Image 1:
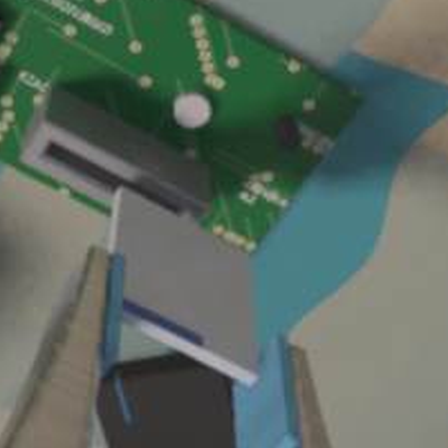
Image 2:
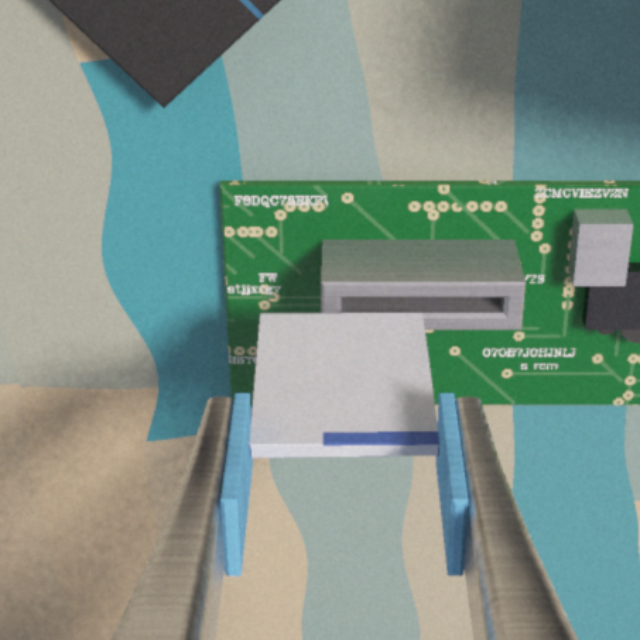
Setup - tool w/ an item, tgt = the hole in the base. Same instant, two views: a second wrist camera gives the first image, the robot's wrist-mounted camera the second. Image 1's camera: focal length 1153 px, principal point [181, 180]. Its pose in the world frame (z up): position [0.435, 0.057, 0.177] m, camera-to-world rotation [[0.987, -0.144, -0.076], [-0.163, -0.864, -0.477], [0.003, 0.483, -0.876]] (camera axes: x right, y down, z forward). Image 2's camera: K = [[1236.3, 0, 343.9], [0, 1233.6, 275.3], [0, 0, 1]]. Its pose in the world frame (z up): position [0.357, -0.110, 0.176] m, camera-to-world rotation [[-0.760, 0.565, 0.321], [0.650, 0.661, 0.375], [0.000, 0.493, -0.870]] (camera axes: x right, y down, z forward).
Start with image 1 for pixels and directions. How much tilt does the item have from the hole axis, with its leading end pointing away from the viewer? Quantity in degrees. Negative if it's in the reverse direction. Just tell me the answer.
0
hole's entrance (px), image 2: [422, 307]
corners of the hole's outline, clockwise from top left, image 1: [51, 142], [186, 213], [177, 225], [43, 155]
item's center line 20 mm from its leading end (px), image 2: [343, 396]
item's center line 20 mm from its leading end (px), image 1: [182, 294]
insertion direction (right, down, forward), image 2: [0.00, -0.49, 0.87]

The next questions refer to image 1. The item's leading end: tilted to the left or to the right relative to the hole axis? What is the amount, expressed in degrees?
right, 1°
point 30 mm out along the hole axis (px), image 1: [105, 291]
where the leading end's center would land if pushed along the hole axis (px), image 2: [341, 310]
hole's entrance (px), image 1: [116, 184]
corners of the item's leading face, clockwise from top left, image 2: [260, 313], [422, 311], [421, 323], [261, 325]

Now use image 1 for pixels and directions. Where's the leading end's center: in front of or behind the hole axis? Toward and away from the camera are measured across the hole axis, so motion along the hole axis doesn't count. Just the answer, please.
behind

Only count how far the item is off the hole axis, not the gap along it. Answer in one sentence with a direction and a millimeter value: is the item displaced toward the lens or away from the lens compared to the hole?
It is displaced 5.4 mm away from the lens.

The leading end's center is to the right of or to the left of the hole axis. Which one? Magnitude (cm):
right, 1.10 cm
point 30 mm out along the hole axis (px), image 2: [435, 426]
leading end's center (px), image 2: [341, 318]
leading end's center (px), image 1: [183, 224]
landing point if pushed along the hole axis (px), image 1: [183, 216]
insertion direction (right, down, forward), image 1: [0.00, -0.48, 0.88]

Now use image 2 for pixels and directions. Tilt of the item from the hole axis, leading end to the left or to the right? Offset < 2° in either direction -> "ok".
ok

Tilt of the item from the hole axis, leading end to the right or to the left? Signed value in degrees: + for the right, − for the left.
-1
